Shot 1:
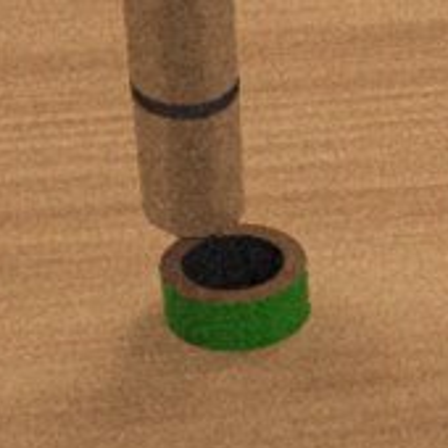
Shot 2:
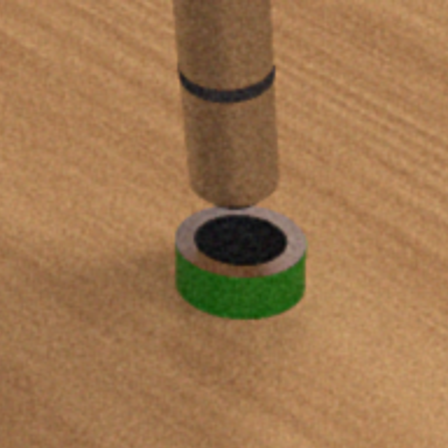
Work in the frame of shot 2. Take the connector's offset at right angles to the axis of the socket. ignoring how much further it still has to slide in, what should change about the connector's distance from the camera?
make it closer

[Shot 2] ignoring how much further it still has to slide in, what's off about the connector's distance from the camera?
it's too far

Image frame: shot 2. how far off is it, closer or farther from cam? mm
farther, 2 mm

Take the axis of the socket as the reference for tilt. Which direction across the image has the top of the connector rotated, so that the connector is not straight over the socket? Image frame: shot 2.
Left

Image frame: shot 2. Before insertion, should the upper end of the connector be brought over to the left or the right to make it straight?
right

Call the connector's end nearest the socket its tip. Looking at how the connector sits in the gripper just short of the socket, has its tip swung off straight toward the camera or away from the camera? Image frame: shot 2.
Its tip has swung 6° away from the camera.

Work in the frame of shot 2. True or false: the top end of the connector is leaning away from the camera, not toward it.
False
